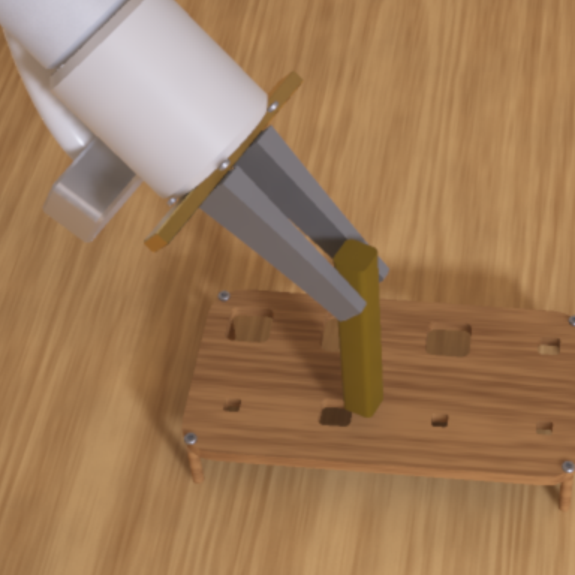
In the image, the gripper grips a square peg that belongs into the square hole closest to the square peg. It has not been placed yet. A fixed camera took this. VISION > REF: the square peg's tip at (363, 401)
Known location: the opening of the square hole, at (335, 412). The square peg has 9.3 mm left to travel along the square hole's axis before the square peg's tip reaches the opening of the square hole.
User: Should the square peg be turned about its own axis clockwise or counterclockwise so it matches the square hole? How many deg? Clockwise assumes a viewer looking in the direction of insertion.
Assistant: 21.5 degrees counterclockwise
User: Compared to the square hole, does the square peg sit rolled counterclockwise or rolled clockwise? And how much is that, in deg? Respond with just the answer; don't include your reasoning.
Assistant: 21.5 degrees clockwise
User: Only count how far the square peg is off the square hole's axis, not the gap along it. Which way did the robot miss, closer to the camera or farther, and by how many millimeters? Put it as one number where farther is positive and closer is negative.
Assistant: -2.4 mm
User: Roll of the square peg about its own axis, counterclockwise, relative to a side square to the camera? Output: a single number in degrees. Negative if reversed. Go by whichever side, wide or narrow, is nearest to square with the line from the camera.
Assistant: -31.0
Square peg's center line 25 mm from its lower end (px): (361, 365)
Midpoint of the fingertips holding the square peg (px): (366, 296)
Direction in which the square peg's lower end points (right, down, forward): [-0.01, 0.66, 0.75]
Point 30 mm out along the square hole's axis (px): (332, 369)
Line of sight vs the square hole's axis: 36.2 degrees
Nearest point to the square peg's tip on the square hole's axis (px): (334, 399)
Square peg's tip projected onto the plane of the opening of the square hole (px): (364, 414)
